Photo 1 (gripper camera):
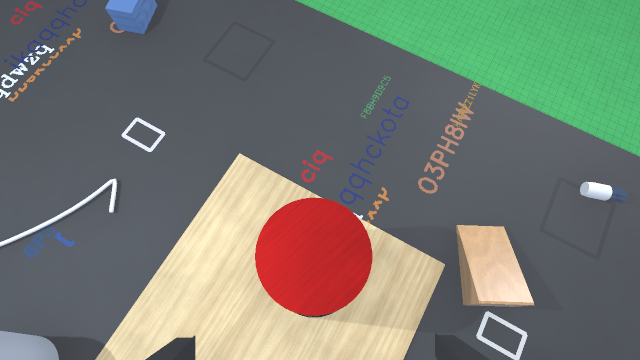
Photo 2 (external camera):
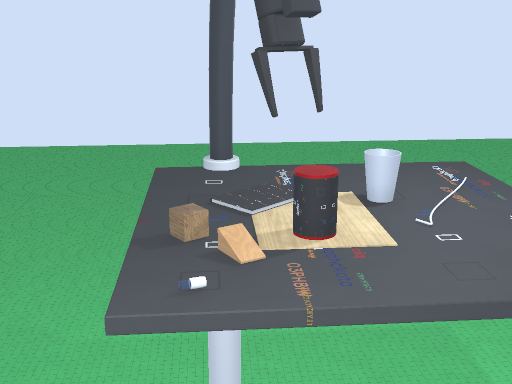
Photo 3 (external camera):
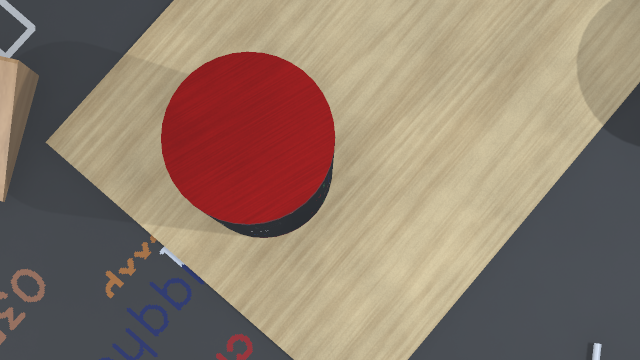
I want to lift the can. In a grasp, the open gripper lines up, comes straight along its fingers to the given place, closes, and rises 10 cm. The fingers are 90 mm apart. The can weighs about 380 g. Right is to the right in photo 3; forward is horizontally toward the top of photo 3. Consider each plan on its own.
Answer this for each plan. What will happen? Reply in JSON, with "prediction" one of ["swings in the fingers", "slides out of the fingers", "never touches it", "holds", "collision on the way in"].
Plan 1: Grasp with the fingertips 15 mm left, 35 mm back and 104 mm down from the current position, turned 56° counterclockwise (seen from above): {"prediction": "holds"}
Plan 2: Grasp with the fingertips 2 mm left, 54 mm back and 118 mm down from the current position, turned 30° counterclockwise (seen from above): {"prediction": "holds"}
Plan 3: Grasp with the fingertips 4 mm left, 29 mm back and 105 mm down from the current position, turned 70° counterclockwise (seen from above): {"prediction": "collision on the way in"}
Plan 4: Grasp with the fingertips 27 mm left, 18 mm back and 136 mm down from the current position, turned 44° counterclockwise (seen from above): {"prediction": "slides out of the fingers"}
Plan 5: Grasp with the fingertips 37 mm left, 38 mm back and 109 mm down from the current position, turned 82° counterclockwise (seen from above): {"prediction": "slides out of the fingers"}
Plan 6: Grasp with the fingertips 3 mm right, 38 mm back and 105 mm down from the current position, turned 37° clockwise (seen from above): {"prediction": "holds"}
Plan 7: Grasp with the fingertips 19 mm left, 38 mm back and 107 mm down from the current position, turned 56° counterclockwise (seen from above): {"prediction": "holds"}
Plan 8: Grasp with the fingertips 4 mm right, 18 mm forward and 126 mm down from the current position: {"prediction": "never touches it"}
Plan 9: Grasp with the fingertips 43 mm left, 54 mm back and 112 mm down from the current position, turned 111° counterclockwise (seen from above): {"prediction": "slides out of the fingers"}
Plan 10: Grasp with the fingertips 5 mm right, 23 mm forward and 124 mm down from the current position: {"prediction": "never touches it"}
